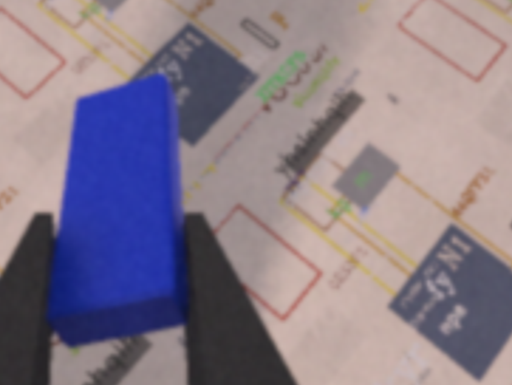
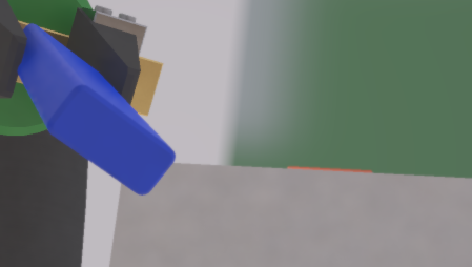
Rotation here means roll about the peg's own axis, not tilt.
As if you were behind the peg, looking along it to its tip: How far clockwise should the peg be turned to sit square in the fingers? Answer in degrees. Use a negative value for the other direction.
21

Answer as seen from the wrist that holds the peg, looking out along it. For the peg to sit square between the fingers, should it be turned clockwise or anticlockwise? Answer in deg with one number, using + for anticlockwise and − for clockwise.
-21
